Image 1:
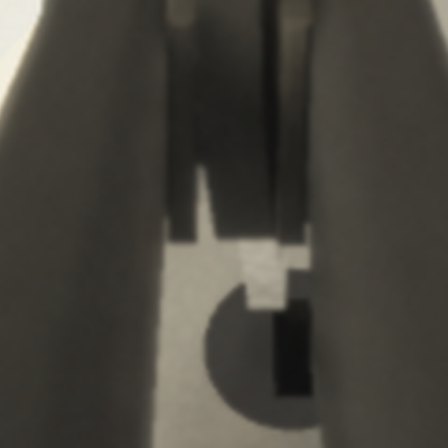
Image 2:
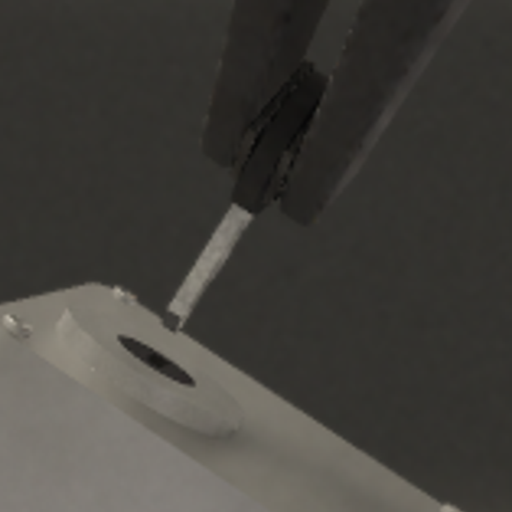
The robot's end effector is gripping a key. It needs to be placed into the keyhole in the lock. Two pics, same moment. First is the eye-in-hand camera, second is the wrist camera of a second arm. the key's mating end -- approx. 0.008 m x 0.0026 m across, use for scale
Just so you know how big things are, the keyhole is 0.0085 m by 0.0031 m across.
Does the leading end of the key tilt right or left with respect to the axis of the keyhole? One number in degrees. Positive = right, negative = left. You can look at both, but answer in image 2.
1
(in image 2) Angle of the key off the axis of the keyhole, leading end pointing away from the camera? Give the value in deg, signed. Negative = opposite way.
-1
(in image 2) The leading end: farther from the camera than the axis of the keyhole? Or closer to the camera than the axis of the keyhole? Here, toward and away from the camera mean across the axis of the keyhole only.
farther
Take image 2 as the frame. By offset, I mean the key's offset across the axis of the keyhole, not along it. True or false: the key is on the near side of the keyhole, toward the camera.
False
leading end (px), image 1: (268, 277)
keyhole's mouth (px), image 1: (292, 347)
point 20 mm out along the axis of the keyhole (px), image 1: (282, 231)
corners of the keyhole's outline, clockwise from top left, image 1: (272, 299), (310, 299), (313, 397), (273, 398)
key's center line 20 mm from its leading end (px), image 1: (252, 145)
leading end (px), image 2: (169, 328)
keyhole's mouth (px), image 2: (156, 360)
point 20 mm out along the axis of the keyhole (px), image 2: (228, 248)
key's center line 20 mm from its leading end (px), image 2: (240, 215)
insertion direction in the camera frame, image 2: [-0.49, 0.80, 0.36]
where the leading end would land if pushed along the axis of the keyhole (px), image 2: (153, 353)
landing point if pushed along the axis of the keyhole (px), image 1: (271, 302)
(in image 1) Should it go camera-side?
Yes.
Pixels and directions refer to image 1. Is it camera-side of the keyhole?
No.
